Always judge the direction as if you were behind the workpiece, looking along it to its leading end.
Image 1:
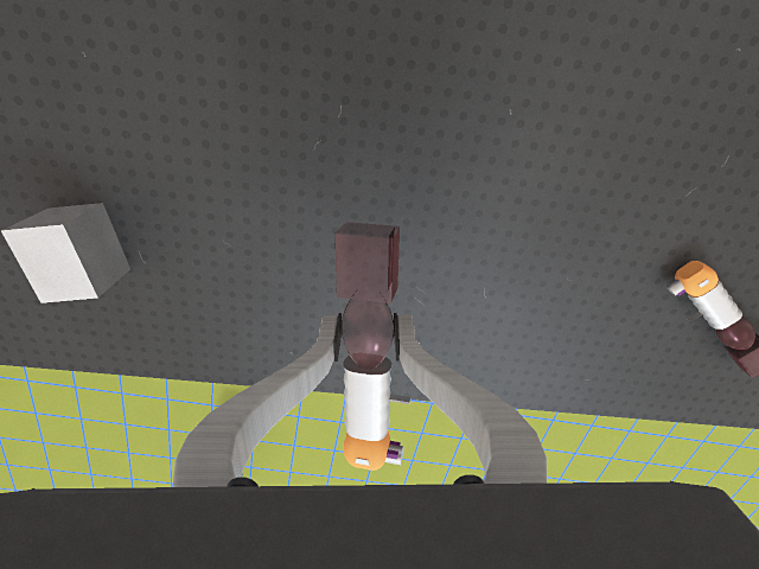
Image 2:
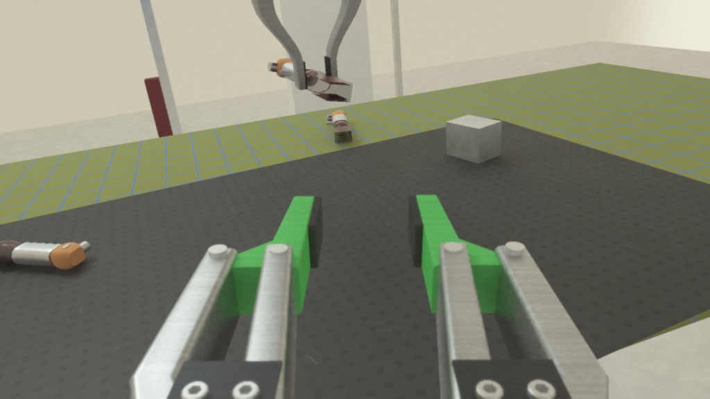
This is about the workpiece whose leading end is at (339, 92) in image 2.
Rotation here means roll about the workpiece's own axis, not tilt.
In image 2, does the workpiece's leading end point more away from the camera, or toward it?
Toward
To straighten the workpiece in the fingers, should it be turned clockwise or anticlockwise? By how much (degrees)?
Clockwise, 13 deg
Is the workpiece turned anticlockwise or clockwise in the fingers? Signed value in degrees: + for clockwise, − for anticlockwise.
-13
